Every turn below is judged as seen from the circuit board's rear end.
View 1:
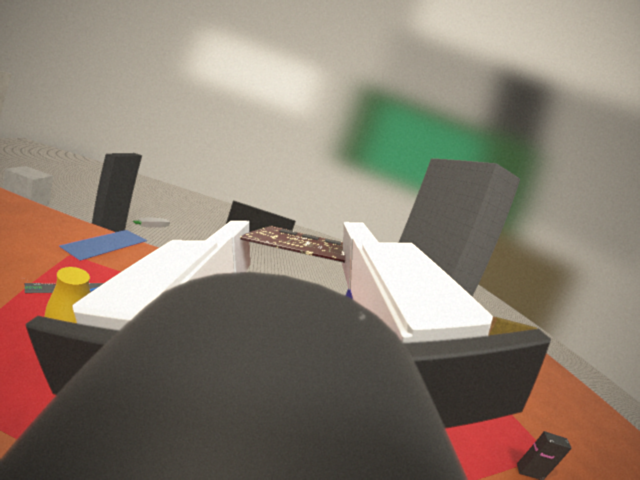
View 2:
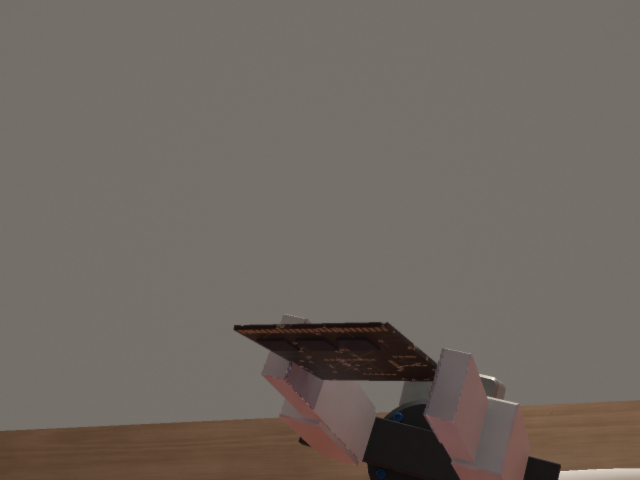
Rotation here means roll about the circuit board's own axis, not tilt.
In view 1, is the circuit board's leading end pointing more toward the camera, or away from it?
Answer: Away

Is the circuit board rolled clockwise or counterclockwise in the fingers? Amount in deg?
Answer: 11° clockwise
